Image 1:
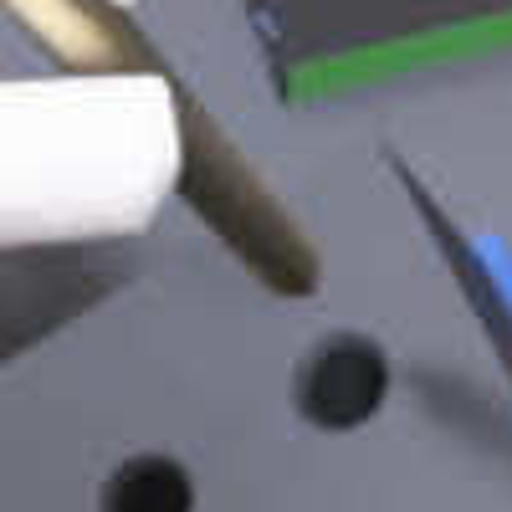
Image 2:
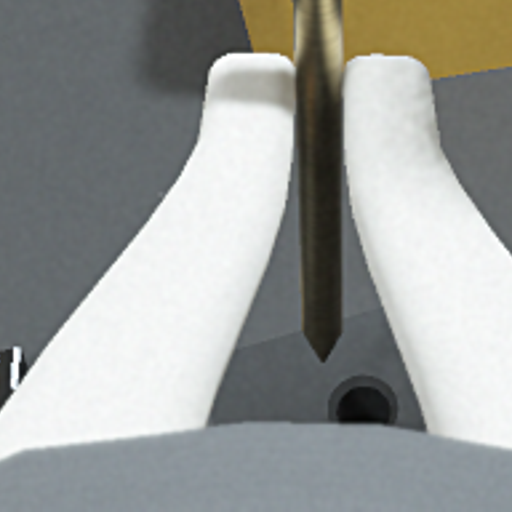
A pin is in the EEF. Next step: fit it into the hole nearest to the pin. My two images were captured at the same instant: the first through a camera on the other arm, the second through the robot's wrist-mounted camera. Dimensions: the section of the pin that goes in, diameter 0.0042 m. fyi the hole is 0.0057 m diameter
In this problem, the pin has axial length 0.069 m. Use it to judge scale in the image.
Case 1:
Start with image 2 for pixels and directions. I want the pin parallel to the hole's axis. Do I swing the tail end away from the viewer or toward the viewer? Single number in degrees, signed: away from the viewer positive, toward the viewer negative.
-5

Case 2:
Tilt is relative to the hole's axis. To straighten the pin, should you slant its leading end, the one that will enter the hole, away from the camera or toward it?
away

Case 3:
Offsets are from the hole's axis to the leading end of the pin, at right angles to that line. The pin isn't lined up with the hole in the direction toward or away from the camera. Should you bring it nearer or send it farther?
Nearer

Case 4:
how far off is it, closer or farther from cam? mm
farther, 2.4 mm

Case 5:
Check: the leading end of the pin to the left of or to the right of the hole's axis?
left

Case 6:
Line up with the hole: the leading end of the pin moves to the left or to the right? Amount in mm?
right, 2.7 mm

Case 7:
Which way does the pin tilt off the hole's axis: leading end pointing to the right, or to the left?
left

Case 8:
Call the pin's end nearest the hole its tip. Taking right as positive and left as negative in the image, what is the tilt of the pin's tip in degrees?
-8°

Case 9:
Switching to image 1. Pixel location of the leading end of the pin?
[311, 292]

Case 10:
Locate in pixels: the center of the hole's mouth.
[340, 381]

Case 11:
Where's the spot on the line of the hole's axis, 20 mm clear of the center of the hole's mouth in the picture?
[228, 283]

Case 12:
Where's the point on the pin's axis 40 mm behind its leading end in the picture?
[126, 78]

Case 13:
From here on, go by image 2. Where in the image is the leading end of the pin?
[322, 360]

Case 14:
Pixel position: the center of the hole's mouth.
[362, 408]

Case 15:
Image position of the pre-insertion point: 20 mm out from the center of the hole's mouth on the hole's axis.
[341, 324]

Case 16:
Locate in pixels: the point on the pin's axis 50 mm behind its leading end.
[318, 46]

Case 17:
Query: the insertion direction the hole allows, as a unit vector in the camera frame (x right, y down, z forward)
[0.17, 0.62, 0.76]

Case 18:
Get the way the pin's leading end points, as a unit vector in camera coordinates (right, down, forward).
[0.06, 0.71, 0.70]

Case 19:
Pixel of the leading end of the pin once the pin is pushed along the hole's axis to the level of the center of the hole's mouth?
[332, 394]

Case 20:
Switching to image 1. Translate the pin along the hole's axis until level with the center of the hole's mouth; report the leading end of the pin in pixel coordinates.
[354, 332]

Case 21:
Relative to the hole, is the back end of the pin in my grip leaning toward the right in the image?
Yes

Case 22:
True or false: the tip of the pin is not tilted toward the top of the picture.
False

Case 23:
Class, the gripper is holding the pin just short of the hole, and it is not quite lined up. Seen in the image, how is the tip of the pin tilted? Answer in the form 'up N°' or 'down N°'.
up 5°
